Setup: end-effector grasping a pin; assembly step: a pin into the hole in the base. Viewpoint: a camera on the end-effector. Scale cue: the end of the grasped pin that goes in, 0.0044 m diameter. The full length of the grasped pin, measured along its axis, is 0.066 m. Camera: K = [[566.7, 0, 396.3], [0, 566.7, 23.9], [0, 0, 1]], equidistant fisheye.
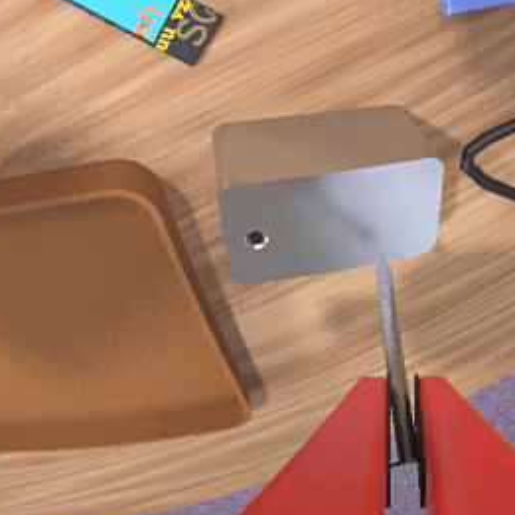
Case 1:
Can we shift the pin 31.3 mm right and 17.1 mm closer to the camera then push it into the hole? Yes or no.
No. That move goes the wrong way. Swing the pin's rear end 13.4° right, pivoting on its tip. Shift the pin 31.3 mm left and 17.1 mm closer to the camera. Then slide it straight in.
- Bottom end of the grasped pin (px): (381, 252)
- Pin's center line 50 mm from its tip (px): (401, 407)
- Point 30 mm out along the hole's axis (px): (275, 324)
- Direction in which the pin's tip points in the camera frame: [-0.11, -0.41, 0.90]
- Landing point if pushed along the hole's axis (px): (378, 247)
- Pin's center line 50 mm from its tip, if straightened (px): (450, 391)
